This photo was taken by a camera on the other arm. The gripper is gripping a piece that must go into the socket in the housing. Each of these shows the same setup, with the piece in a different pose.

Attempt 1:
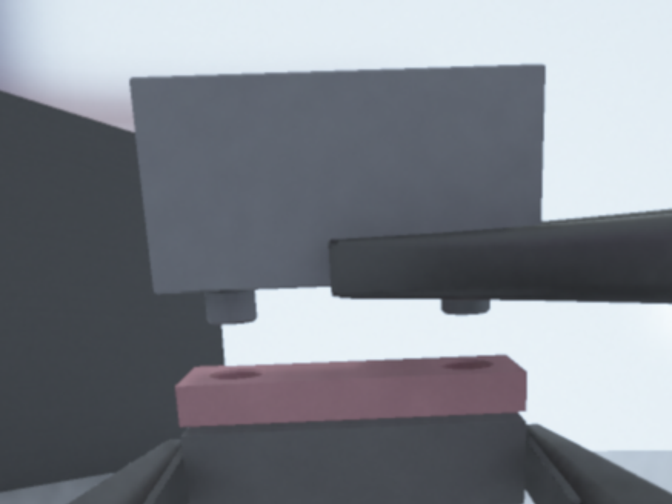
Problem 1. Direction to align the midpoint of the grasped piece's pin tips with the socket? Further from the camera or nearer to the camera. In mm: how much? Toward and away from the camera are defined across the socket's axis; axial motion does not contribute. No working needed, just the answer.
0 mm
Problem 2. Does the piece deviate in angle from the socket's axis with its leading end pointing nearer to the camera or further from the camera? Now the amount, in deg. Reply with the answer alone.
0 degrees
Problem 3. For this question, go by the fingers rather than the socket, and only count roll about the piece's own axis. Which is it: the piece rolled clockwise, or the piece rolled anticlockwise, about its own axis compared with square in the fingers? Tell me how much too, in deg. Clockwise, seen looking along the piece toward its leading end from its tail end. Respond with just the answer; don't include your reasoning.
0 degrees
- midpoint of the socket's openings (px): [351, 369]

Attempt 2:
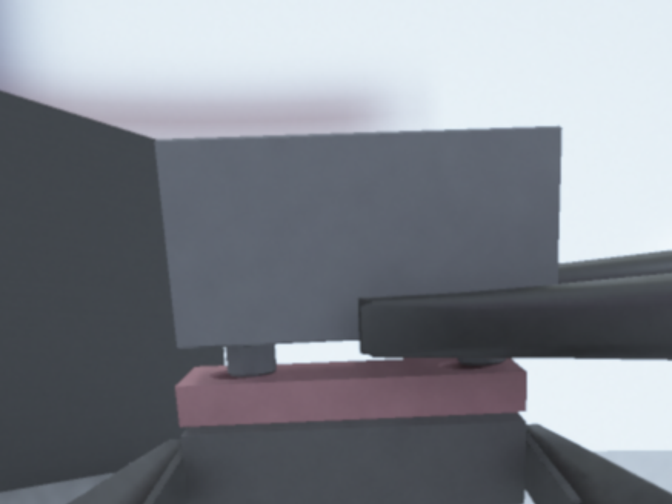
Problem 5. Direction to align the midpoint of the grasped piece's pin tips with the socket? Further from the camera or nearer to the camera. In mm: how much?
1 mm further
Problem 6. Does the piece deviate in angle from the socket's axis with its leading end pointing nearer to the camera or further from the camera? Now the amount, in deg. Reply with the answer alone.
1 degree nearer
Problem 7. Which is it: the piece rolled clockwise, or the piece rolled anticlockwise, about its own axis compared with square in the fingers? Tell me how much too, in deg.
5 degrees clockwise
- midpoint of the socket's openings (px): [351, 369]

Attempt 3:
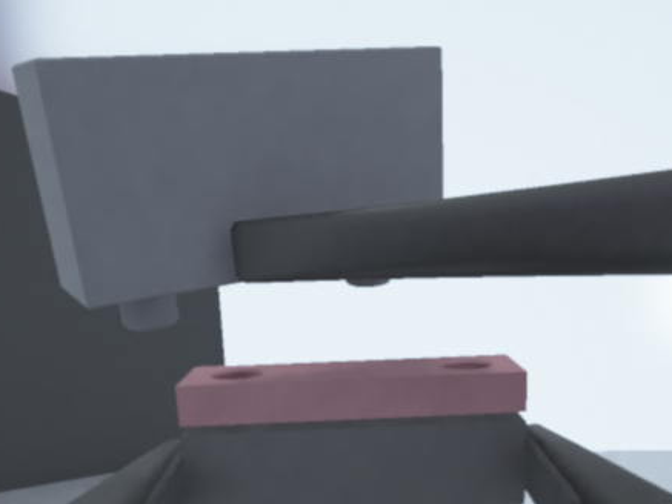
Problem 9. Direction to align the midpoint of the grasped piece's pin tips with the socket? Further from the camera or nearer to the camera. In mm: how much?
0 mm
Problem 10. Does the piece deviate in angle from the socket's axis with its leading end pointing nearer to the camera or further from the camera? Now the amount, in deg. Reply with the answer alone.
9 degrees further
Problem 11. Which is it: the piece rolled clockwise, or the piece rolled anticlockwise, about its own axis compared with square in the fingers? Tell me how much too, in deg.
29 degrees anticlockwise
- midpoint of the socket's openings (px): [351, 369]

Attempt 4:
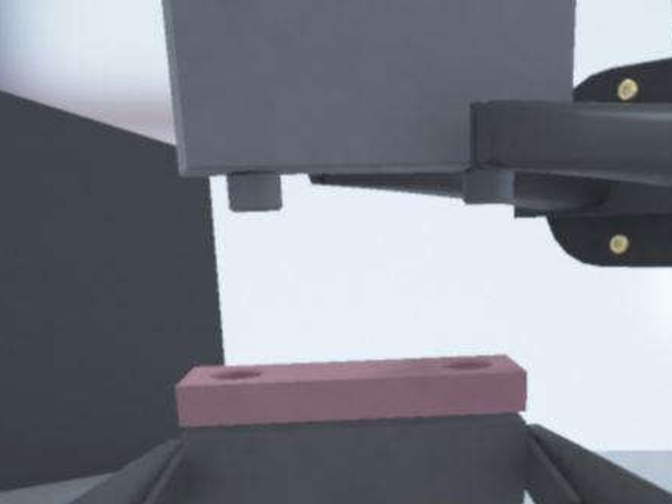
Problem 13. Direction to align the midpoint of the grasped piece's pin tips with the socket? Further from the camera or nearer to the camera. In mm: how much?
0 mm
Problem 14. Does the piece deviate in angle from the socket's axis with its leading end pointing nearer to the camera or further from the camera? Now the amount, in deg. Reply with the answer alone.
0 degrees
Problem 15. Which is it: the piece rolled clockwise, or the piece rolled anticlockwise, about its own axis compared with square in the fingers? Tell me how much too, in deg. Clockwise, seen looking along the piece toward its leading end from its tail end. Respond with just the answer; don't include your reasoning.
29 degrees clockwise
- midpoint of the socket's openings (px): [351, 369]

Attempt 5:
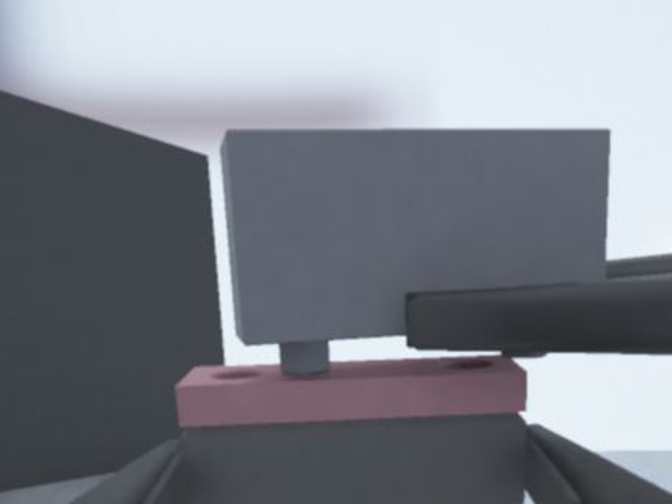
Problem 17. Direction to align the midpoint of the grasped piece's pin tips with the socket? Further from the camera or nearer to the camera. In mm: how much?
0 mm
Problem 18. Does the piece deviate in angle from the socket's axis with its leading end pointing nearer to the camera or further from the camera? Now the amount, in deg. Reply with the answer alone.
2 degrees nearer
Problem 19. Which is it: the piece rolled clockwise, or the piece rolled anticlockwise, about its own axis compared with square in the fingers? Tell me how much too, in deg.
12 degrees anticlockwise
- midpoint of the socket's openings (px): [351, 369]

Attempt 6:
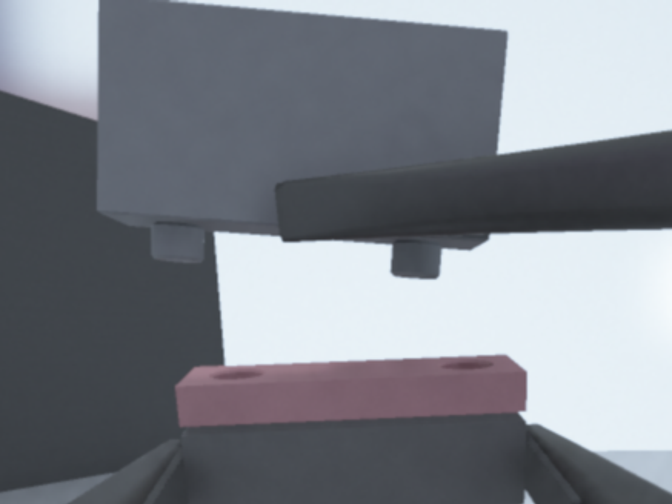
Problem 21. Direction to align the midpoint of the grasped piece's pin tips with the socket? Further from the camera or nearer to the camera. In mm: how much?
1 mm nearer
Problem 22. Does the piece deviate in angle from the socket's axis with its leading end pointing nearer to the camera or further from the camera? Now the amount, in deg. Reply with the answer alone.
7 degrees nearer
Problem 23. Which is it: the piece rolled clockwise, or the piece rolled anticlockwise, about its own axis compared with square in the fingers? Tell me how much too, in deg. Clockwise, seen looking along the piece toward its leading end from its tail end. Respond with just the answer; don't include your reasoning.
0 degrees
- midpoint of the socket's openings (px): [351, 369]

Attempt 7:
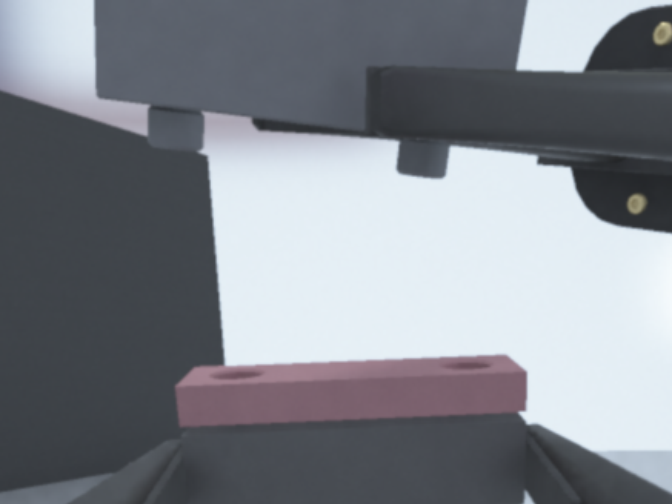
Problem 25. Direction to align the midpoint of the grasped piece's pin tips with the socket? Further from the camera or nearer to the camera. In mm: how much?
1 mm nearer
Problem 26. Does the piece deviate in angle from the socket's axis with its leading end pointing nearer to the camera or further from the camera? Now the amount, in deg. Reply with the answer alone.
7 degrees further
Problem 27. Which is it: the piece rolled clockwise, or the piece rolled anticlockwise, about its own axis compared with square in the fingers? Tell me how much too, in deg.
26 degrees clockwise
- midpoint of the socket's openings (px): [351, 369]

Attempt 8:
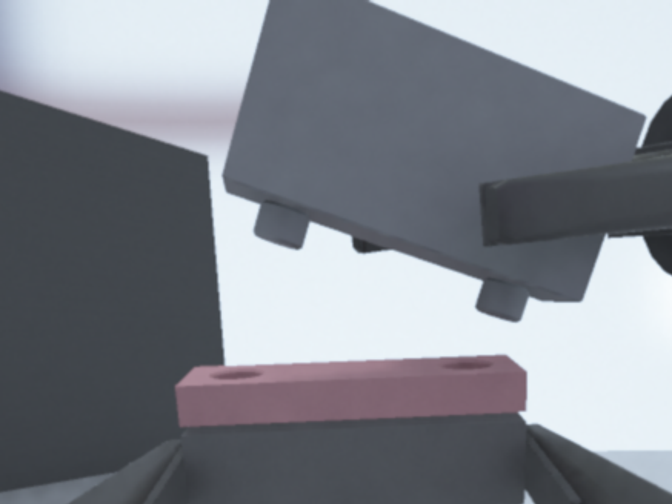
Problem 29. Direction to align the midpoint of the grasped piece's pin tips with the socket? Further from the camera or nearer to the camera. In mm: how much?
1 mm nearer
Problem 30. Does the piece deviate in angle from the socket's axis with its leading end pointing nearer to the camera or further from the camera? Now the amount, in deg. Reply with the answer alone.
8 degrees nearer
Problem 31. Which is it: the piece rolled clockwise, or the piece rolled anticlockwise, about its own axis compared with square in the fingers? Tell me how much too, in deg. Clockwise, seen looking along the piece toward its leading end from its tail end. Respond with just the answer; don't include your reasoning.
25 degrees clockwise
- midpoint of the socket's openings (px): [351, 369]
